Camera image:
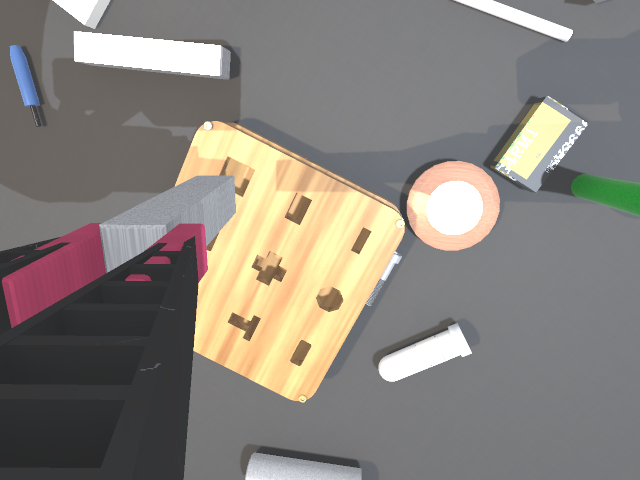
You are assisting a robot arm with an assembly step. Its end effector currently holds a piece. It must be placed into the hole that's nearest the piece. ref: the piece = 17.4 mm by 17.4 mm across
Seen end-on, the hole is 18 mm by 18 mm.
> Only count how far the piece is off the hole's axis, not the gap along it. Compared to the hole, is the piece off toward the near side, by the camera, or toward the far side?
Toward the near side, 7.2 mm.
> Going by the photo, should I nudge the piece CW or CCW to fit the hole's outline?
Nudge it 26° CW.
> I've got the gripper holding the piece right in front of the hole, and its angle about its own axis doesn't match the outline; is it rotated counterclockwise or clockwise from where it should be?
It's rotated 26° counterclockwise from where it should be.
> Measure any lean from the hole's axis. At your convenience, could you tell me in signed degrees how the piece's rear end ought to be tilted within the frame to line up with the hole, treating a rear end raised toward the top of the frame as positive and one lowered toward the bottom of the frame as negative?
+5°
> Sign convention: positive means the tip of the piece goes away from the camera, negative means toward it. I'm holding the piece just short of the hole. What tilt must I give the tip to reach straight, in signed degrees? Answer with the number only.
-5
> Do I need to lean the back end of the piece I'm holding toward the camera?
No.
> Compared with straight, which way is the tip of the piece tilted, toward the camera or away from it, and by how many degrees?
Away from the camera, 5°
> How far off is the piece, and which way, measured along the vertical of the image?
5.4 mm toward the bottom
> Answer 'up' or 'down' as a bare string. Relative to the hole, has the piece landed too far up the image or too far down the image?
down
